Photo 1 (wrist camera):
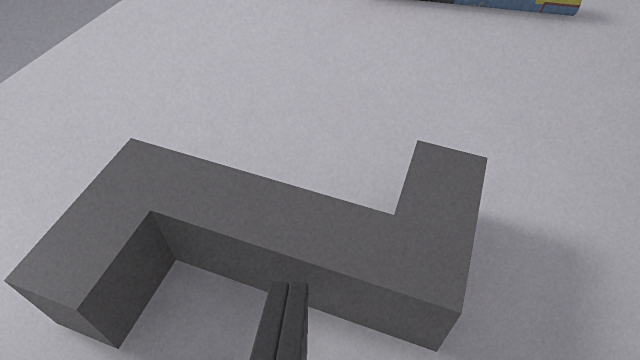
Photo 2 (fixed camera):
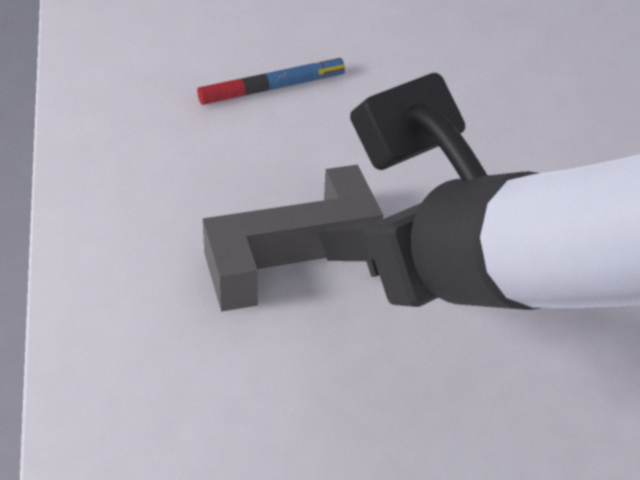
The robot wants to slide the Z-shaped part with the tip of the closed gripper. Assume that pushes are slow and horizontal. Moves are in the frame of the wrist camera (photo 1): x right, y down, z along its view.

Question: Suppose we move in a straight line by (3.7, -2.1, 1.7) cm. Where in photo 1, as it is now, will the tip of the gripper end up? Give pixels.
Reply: (403, 239)

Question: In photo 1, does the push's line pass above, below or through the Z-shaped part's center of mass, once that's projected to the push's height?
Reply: Below it

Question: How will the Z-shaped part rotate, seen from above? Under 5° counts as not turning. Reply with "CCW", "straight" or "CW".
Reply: CCW

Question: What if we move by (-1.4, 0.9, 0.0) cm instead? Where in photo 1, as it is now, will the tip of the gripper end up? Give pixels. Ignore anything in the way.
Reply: (241, 350)

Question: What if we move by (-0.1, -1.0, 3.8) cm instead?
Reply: (293, 258)

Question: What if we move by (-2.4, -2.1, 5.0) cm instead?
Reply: (240, 226)

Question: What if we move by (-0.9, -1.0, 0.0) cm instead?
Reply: (258, 284)

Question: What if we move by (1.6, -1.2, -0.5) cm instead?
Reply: (345, 280)

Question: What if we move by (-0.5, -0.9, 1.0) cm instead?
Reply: (275, 279)
